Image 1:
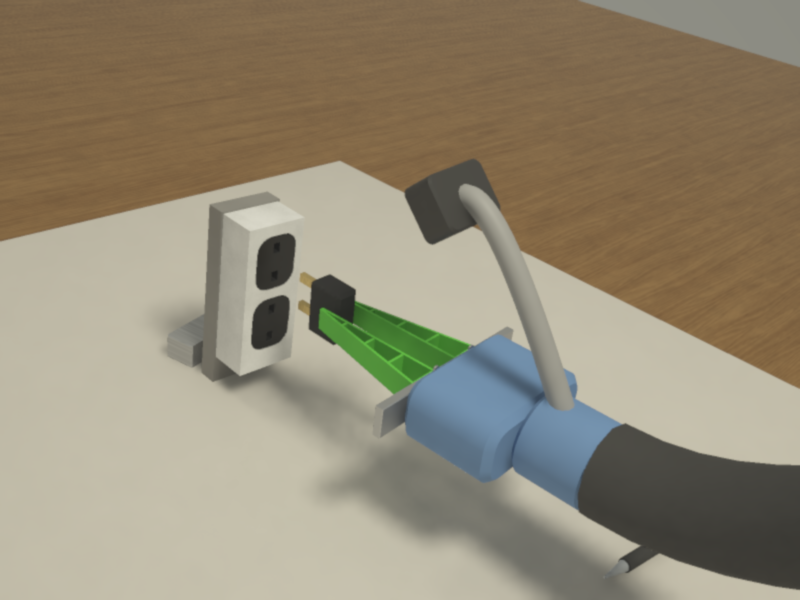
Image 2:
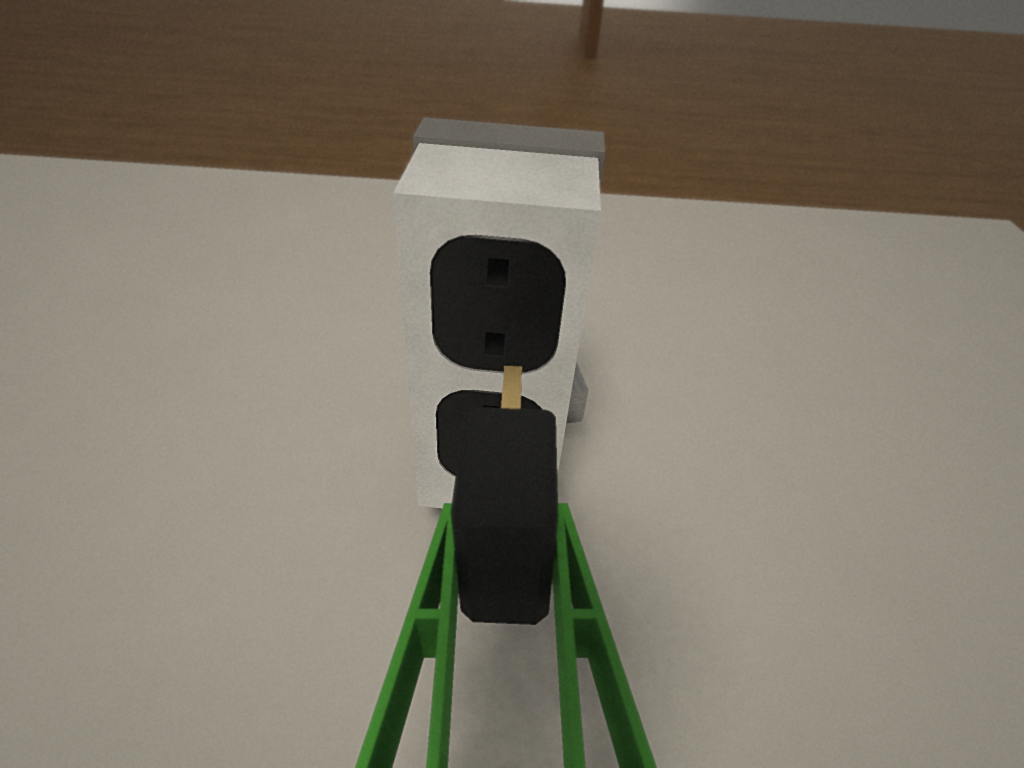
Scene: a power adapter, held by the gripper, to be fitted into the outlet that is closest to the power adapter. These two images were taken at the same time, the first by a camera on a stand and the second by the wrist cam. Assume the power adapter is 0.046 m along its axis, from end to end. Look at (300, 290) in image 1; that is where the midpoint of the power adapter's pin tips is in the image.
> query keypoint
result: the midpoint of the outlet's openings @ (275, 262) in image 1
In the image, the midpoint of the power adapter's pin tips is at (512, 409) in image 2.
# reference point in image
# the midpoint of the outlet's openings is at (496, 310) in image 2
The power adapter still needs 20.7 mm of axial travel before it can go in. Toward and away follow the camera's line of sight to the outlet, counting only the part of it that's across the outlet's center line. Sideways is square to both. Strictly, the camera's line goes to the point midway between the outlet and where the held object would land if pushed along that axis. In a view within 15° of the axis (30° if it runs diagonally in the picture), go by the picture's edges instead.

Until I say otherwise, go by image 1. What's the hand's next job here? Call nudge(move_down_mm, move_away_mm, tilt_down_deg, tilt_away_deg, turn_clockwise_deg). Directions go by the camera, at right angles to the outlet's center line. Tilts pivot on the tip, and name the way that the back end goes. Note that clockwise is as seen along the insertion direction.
nudge(-6.5, -13.9, 2, -2, 3)
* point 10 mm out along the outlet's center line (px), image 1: (284, 268)
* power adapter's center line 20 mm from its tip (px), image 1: (320, 302)
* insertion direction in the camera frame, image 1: [-0.69, -0.43, 0.59]
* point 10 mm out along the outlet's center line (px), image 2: (491, 334)
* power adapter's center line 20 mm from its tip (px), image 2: (509, 473)
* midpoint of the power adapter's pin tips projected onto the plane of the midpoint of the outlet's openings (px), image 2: (519, 355)
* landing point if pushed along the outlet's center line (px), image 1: (281, 277)
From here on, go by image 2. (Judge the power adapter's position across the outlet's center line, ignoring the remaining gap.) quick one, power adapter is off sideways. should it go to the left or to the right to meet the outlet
to the left
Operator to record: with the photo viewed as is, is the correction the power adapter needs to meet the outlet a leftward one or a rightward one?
Leftward
